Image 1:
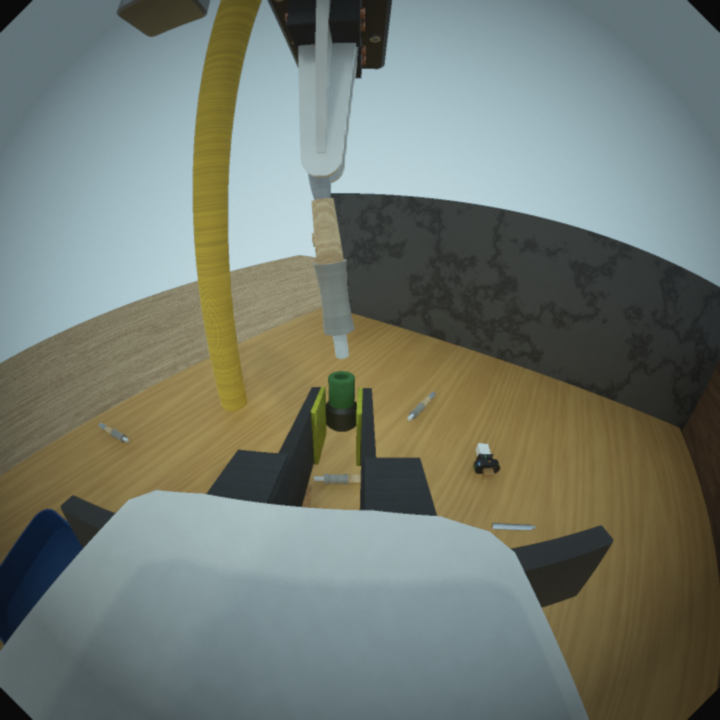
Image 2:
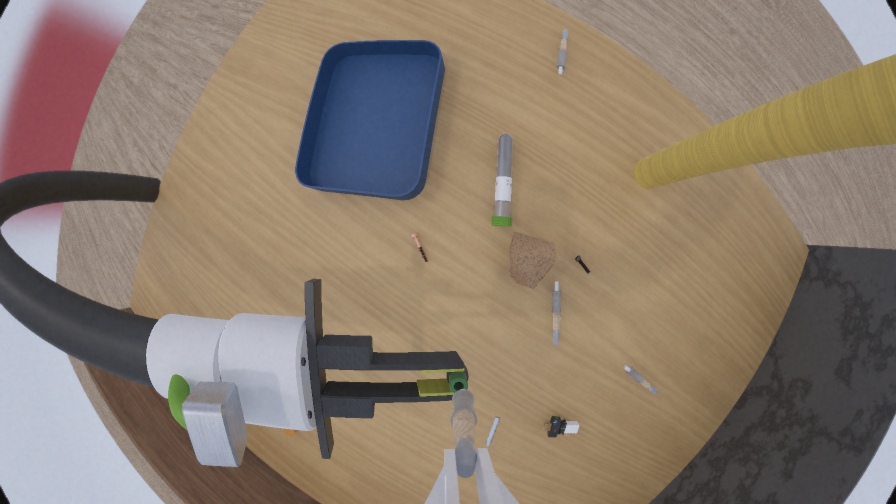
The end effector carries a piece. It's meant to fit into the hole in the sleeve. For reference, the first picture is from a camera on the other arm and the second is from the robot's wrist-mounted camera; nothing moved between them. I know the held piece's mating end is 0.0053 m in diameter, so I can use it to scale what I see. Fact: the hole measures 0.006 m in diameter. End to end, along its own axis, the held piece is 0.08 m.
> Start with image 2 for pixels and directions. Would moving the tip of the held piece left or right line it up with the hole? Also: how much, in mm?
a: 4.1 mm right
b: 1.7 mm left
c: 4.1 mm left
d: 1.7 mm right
b
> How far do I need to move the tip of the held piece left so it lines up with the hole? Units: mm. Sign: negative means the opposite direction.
1.7
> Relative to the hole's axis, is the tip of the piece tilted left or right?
right
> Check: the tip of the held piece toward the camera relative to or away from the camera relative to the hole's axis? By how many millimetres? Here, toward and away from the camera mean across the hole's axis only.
away, 0.5 mm
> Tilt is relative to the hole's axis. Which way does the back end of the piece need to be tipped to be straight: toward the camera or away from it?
The back end needs to be tipped away from the camera.
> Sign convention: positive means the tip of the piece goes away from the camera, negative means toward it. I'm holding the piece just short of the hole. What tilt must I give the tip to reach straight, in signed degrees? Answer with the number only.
-8
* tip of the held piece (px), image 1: [342, 356]
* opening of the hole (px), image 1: [341, 376]
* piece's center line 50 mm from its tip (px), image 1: [325, 227]
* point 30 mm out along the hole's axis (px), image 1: [341, 302]
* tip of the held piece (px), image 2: [463, 392]
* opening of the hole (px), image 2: [458, 386]
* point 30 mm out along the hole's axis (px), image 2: [462, 411]
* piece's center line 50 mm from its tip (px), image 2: [464, 432]
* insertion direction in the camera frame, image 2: [-0.03, -0.02, 1.00]
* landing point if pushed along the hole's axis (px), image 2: [462, 386]
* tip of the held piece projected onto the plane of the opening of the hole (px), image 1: [342, 374]
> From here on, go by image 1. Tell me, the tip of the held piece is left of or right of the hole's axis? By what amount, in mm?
right, 0.4 mm
